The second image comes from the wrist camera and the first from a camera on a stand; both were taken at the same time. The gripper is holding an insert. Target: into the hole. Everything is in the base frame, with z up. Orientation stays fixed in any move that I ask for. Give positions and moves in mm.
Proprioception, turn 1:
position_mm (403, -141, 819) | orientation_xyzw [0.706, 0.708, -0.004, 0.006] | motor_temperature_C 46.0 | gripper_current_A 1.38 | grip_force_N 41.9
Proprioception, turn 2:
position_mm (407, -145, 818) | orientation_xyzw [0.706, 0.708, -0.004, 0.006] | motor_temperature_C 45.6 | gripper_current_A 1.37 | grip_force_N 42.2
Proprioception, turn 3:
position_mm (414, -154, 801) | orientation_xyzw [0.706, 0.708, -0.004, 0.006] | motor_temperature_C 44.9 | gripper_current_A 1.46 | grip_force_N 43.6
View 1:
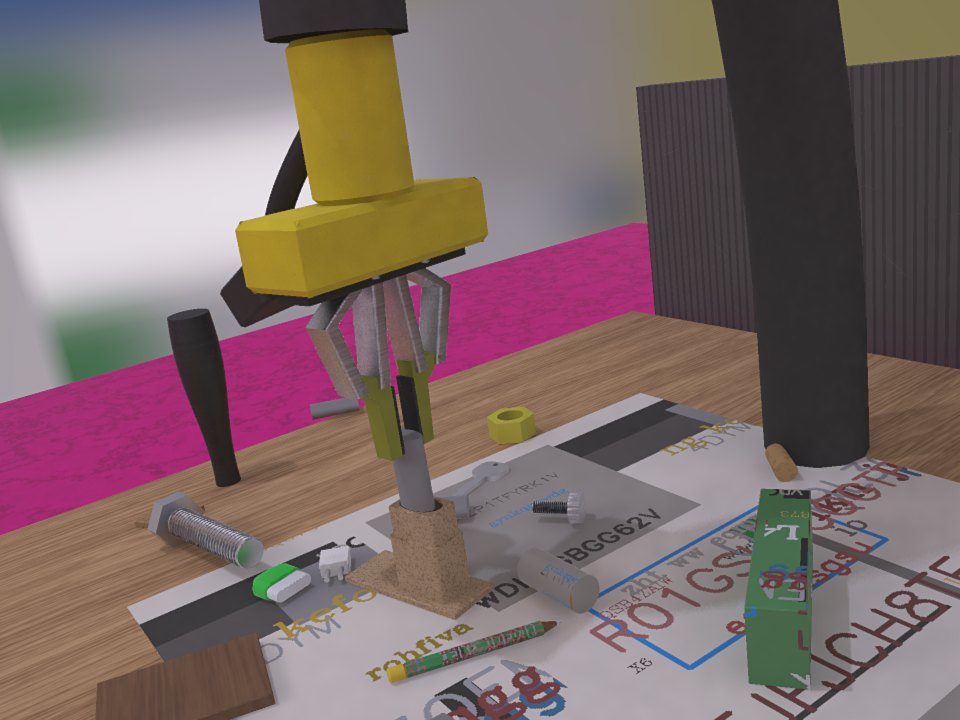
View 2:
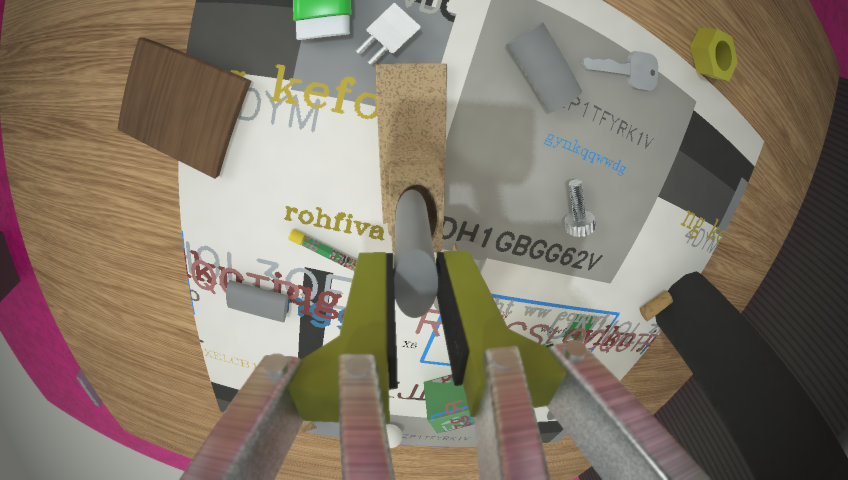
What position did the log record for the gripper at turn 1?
(403, -141, 819)
